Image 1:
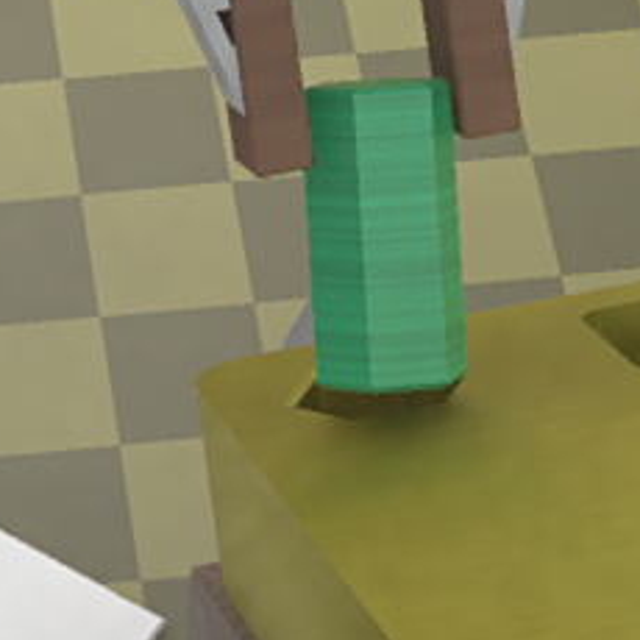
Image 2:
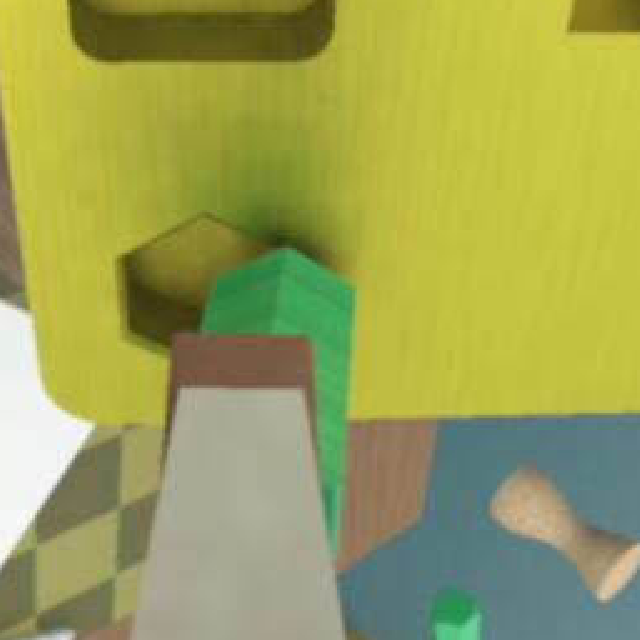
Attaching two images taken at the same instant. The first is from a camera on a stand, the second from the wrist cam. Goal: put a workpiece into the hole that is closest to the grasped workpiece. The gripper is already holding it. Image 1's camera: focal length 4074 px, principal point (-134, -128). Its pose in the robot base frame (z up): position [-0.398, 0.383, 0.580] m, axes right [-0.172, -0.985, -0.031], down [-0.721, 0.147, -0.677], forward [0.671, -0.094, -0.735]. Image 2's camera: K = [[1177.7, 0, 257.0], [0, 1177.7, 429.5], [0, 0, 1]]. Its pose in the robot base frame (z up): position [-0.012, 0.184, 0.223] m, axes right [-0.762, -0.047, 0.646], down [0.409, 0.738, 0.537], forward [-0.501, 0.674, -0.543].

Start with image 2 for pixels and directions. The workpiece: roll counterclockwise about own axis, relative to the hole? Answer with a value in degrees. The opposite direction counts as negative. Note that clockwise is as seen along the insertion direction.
0
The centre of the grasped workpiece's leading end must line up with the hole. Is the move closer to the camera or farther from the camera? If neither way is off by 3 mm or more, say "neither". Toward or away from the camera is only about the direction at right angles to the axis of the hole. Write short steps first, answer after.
Image 2: tip at (284, 314), hole at (206, 298)
Image 1: tip at (392, 382), hole at (376, 386)
Let g be the gap along the axis, d the offset away from image 2's camera, and s the offset to the right in image 2
s ≈ 9.9 mm
In image 2 it looks 2.4 mm out along the axis: 0.61 g + 0.79 d - 0.04 s = 2.4
In image 1 it looks 0.3 mm out along the axis: 0.95 g - 0.1 d - 0.31 s = 0.3
Solving: g = 3.6 mm, d = 0.7 mm
=> neither
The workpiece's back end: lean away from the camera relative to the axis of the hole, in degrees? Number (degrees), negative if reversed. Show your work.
If it were straight, the workpiece would be seen about 38° from end-on
It's seen about 32° from end-on
Its back end leans 38 - 32 = 6° closer to the camera, so its tip points farther from the camera
=> -6
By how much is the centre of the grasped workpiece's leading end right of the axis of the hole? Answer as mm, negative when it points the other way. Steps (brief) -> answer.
Tip at (284, 314), hole at (206, 298)
Gap along the axis ≈ 3.6 mm
Pushed straight in, it lands at (282, 297)
Its miss has a component of 76.2 px right
Scale that way ≈ 7.72 px/mm
Offset = 76.2 / 7.72 = 9.9 mm
=> +9.9
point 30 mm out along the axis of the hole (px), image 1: (348, 173)
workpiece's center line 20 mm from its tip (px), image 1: (383, 232)
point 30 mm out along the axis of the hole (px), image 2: (213, 463)
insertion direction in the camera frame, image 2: [-0.06, -0.69, 0.72]
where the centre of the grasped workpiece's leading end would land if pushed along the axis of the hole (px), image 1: (396, 408)
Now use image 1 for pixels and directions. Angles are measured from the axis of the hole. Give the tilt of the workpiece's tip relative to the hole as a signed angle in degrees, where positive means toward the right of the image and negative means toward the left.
-4°
